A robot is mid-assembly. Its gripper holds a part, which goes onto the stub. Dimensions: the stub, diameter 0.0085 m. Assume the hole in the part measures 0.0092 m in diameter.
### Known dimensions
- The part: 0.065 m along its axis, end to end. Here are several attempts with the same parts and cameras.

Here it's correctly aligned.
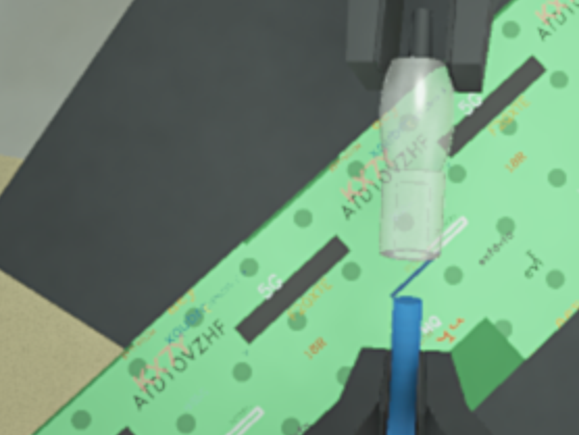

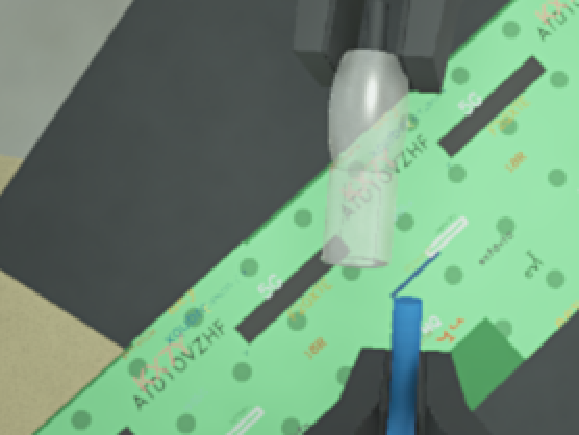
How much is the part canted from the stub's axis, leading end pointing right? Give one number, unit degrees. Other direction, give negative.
-2
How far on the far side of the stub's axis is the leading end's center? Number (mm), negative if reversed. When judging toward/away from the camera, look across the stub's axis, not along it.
-9
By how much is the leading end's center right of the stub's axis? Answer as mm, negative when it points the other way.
-14
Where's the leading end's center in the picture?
(356, 262)
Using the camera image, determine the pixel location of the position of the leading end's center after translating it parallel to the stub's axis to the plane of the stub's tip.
(354, 308)
